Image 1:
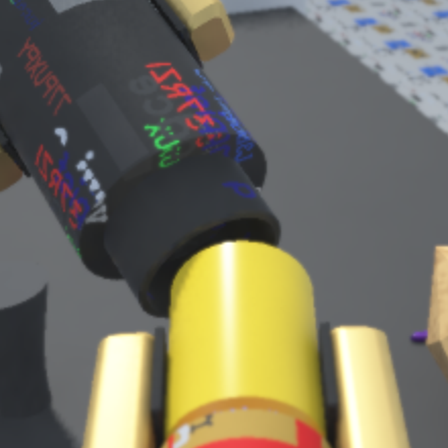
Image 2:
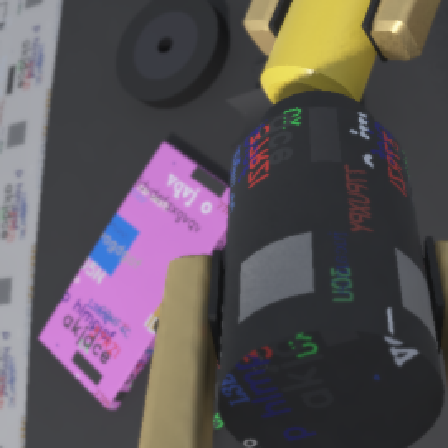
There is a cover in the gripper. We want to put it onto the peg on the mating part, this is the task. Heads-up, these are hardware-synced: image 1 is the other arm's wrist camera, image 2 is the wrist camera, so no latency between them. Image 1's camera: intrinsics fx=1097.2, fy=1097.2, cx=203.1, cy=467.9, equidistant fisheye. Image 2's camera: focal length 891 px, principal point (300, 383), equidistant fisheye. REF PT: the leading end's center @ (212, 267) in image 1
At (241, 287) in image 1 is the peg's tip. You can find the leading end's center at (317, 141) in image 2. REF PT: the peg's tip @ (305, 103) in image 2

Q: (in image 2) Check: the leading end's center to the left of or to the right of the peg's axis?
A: Right
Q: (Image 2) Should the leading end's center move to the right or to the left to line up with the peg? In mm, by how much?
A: Left, 5 mm
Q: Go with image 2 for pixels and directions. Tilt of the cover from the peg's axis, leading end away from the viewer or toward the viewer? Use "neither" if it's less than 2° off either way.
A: Away
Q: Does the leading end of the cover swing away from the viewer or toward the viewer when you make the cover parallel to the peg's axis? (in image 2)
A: Toward
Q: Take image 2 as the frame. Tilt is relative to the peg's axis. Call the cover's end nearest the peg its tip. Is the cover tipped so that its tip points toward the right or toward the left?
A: Its tip points toward the left.
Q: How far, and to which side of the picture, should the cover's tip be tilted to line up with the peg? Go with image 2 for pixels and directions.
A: 13° to the right
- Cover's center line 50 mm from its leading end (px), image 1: (63, 43)
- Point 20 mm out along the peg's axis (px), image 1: (239, 200)
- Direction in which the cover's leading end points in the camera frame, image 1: [0.48, 0.82, -0.32]
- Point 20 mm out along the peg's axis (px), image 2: (270, 196)
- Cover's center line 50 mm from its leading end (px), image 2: (328, 348)
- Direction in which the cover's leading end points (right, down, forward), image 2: [-0.02, -0.78, 0.62]
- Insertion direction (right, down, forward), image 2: [0.31, -0.93, 0.17]
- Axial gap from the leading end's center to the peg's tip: 7 mm
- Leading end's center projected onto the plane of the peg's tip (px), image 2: (328, 110)
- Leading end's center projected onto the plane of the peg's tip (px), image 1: (211, 299)
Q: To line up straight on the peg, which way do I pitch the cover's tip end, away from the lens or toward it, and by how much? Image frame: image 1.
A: Toward the lens, 19°
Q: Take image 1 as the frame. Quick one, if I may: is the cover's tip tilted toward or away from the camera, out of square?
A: Away
